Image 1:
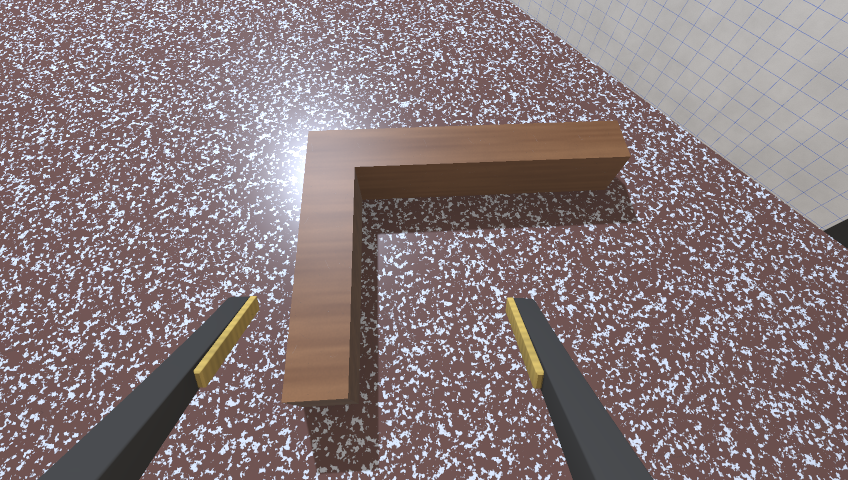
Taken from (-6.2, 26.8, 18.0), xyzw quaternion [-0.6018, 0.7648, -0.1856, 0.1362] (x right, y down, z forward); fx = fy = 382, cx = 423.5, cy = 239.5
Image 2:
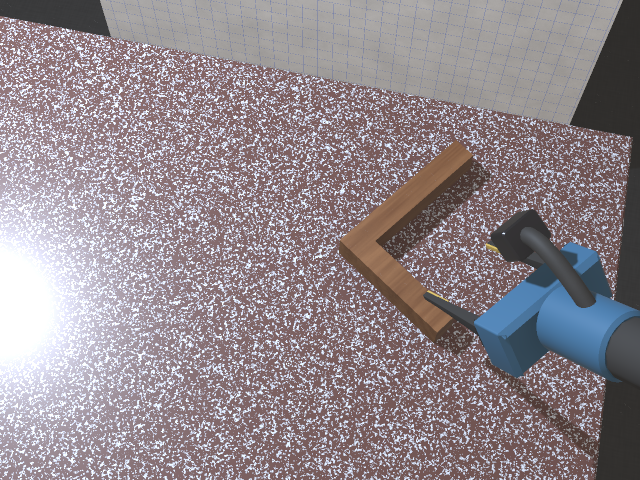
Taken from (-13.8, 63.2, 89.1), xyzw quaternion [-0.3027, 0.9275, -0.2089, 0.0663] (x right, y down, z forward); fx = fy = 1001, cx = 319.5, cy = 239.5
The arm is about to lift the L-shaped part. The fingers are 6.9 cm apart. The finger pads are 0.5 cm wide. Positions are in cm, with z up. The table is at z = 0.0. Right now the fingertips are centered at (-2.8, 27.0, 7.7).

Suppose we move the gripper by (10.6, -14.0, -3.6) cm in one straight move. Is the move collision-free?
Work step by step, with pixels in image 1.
Path of the gripper's tip: (382, 303) to (610, 73)
Height above the table: 7.7 cm to 4.0 cm
Nothing is in the way.
Answer: Yes

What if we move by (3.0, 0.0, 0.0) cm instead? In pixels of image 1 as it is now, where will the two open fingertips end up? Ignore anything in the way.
(253, 211) and (474, 213)

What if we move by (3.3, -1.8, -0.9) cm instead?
(316, 208) and (517, 210)
